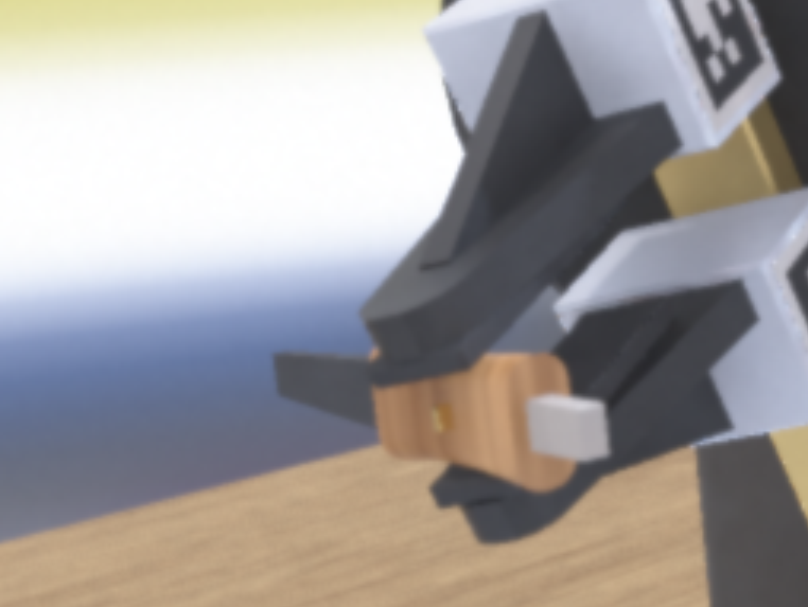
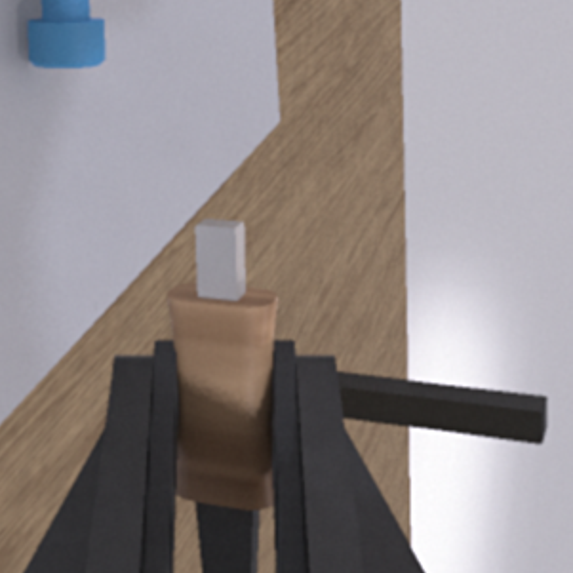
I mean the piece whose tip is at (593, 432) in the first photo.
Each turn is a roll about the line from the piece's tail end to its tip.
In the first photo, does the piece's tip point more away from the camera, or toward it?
toward

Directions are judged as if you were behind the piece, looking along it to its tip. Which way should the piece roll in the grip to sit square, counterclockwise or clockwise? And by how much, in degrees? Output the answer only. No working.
clockwise, 20.6°

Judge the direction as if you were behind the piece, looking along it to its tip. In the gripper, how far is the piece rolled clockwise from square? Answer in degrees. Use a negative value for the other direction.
-20.6

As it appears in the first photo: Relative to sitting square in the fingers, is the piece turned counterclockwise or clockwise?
clockwise

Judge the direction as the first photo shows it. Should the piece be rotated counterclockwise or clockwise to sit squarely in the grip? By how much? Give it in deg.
counterclockwise, 20.6°
